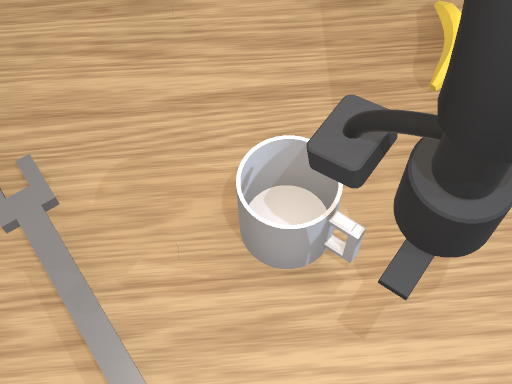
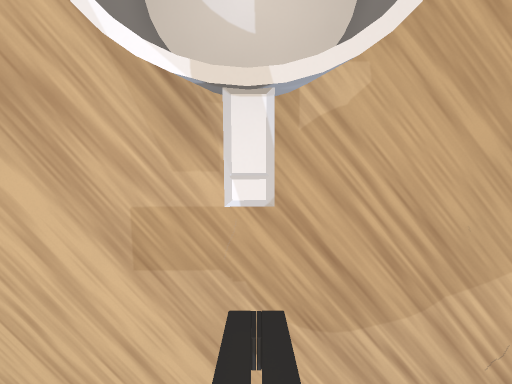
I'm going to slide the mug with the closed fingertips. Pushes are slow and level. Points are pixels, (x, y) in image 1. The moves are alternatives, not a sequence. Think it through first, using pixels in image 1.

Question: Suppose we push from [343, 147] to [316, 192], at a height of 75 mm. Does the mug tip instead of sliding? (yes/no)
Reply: Center of mass: [293, 211]
The push is 75 mm up, and the edge of the base is 43 mm past the center of mass.
Tipping takes table friction over about 0.6, and most tables have less.
Answer: no

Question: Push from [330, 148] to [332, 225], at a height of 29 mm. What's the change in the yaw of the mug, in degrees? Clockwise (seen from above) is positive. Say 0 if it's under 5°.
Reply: Center of mass: [293, 211]
Looking along the push, its line passes 35 mm left of the center of mass.
Pushing on the left turns it clockwise.
Answer: 40

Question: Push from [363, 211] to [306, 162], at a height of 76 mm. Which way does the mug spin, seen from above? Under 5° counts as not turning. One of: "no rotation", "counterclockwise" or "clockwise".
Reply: Center of mass: [293, 211]
Looking along the push, its line passes 26 mm right of the center of mass.
Pushing on the right turns it counterclockwise.
Answer: counterclockwise

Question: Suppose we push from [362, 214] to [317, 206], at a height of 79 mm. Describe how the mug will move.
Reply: Center of mass: [293, 211]
Looking along the push, its line passes 13 mm left of the center of mass.
Pushing on the left turns it clockwise.
Answer: It slides, and turns clockwise by about 10° (seen from above).

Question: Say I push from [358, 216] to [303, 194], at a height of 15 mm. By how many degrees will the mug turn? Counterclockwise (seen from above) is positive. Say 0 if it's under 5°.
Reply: Center of mass: [293, 211]
Looking along the push, its line passes 30 mm right of the center of mass.
Pushing on the right turns it counterclockwise.
Answer: 19
